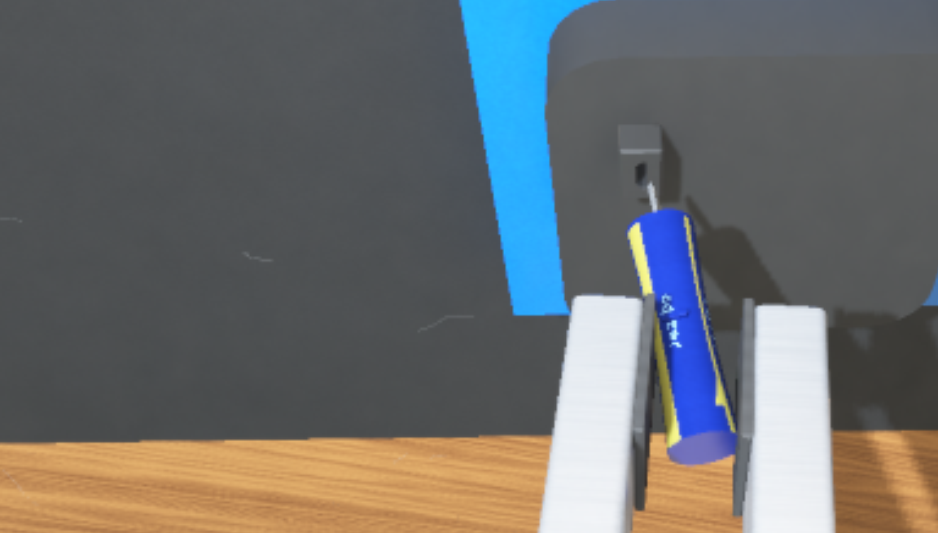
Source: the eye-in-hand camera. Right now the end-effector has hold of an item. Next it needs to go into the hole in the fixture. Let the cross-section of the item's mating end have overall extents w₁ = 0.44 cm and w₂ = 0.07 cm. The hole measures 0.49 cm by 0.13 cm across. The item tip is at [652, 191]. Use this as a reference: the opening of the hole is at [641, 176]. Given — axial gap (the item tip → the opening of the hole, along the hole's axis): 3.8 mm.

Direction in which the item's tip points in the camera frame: [-0.18, -0.84, 0.51]
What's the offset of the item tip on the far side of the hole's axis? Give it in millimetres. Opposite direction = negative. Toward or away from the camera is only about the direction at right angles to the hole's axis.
-1
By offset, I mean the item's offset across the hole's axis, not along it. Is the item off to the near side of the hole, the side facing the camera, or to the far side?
near
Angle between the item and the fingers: 16°
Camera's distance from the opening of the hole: 14.7 cm
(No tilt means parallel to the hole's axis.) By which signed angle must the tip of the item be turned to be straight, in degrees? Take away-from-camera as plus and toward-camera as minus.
+6°
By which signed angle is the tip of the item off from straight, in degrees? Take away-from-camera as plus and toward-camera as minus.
-6°
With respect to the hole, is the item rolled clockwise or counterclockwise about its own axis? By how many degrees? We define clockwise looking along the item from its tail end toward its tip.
13° counterclockwise
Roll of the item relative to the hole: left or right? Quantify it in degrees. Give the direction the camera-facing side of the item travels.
13° left
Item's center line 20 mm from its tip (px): [680, 326]
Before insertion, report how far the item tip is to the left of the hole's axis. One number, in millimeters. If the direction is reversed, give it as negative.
-1
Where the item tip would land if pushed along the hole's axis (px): [652, 169]
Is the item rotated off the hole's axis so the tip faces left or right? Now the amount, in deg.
8° left
